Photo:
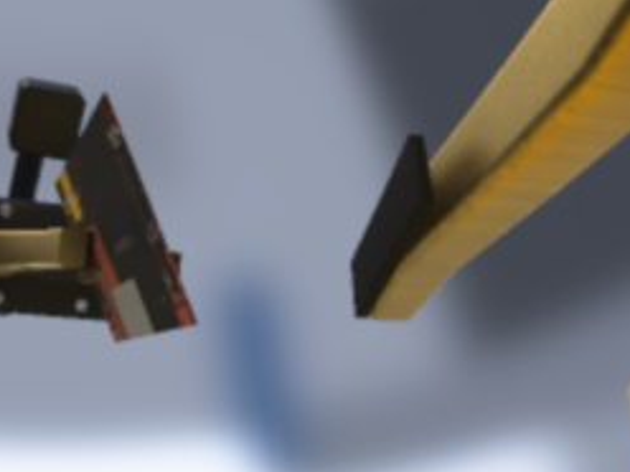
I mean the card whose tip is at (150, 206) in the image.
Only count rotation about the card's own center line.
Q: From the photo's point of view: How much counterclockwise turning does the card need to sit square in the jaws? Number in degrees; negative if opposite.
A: -25

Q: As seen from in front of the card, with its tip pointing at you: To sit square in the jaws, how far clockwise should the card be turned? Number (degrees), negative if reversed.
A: +25

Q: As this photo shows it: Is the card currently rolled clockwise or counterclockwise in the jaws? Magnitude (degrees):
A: Counterclockwise, 25°

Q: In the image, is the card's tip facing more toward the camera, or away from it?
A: Toward

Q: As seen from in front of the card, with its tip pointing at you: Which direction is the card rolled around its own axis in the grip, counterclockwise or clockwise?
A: Counterclockwise
